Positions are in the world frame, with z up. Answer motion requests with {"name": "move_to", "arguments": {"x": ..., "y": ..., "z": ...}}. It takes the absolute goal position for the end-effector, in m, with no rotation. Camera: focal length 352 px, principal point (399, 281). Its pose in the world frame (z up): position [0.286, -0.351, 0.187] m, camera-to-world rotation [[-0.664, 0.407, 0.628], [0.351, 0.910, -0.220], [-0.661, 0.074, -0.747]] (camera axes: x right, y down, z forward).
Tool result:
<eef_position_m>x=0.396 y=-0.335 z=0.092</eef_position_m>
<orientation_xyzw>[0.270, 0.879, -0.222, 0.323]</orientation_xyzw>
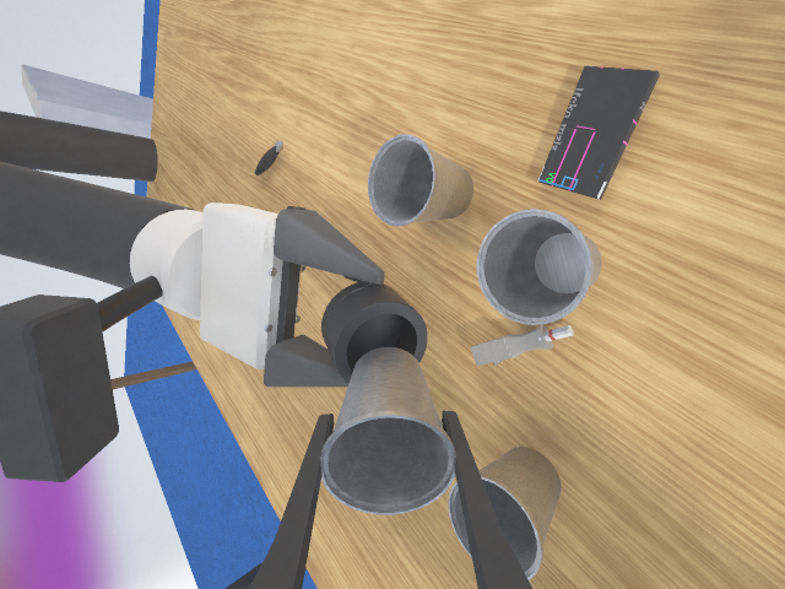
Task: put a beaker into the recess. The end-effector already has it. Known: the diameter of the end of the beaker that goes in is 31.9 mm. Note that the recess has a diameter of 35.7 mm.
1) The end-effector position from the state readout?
x=0.396 y=-0.335 z=0.092

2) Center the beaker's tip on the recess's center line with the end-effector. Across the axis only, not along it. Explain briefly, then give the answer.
Now at x=0.396 y=-0.335 z=0.092
Move by x=-0.006 y=-0.007 z=0.000
x: 0.396 - 0.006 = 0.390
y: -0.335 - 0.007 = -0.342
z: 0.092 + 0.000 = 0.092
Final answer: {"name": "move_to", "arguments": {"x": 0.390, "y": -0.342, "z": 0.092}}
